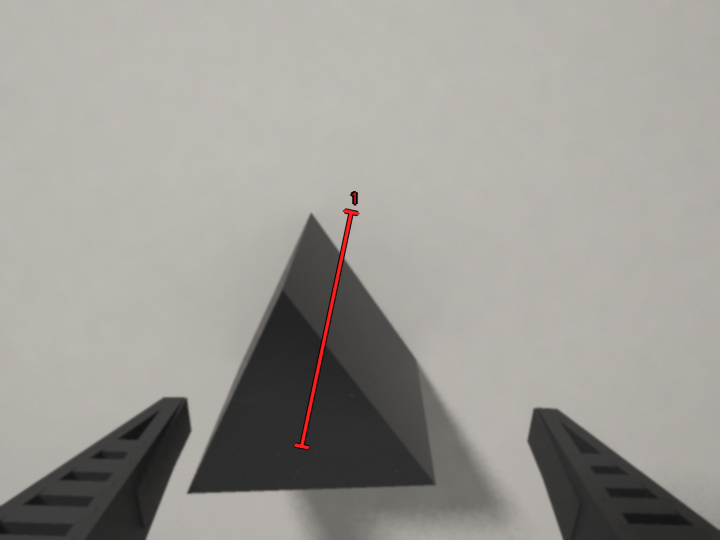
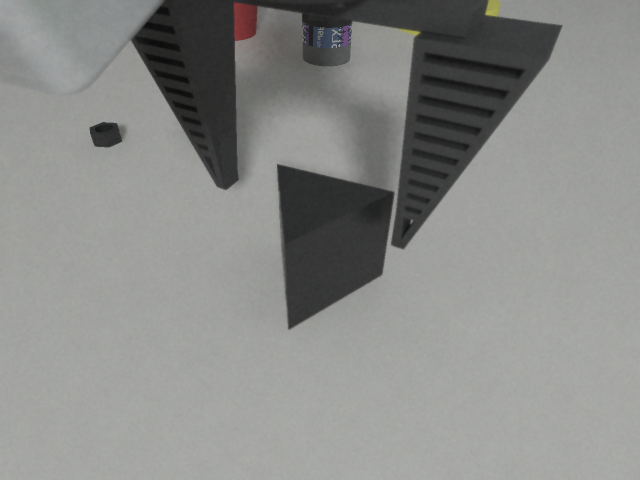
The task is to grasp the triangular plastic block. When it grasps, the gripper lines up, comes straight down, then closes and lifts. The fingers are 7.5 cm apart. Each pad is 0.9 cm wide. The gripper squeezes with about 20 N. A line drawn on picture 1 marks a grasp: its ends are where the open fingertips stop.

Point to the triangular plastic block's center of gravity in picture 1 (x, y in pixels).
(313, 364)
